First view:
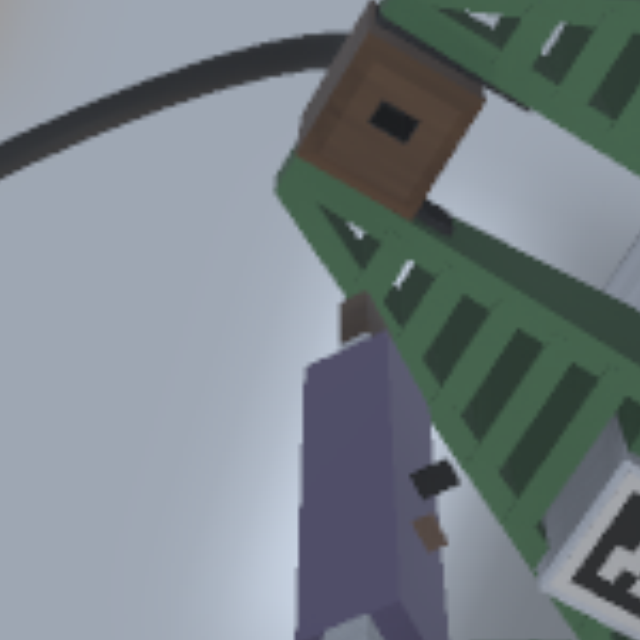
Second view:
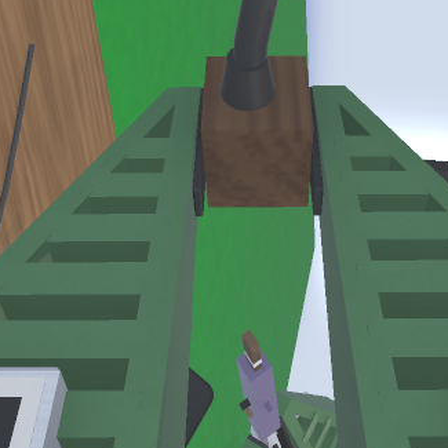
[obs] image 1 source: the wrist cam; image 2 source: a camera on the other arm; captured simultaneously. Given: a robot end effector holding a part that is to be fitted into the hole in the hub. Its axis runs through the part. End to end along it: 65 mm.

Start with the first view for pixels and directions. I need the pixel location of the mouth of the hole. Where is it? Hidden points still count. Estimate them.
(394, 122)

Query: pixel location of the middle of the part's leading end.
(365, 317)

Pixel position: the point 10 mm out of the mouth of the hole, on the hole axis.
(394, 149)

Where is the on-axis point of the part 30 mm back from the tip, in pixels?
(372, 562)

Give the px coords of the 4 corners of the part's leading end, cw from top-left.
(339, 301), (367, 288), (391, 333), (363, 345)

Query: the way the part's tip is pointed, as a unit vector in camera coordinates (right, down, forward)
[-0.02, -0.44, 0.90]

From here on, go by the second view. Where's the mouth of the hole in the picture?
(250, 174)

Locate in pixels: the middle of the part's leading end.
(250, 338)

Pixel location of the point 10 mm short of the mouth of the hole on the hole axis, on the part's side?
(251, 212)

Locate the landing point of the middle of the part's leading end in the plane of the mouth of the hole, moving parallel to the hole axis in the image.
(243, 158)

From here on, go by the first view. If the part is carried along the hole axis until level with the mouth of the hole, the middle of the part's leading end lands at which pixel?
(374, 98)

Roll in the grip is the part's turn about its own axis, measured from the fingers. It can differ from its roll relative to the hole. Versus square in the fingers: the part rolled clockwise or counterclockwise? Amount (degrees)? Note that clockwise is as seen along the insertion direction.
Counterclockwise, 24.8 degrees

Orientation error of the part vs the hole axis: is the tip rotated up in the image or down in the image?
Up

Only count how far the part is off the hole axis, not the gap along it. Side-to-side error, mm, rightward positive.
-1.9 mm

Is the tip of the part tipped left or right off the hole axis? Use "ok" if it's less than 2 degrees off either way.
ok

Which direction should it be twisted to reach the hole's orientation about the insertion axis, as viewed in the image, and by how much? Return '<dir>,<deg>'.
counterclockwise,32.9

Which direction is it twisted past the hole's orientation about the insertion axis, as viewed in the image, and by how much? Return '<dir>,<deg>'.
clockwise,32.9

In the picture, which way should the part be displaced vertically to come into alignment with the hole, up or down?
Down

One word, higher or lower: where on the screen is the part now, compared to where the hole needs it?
higher

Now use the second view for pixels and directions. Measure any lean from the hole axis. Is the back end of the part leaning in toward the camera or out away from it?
toward

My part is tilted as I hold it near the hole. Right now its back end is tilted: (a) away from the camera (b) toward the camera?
b
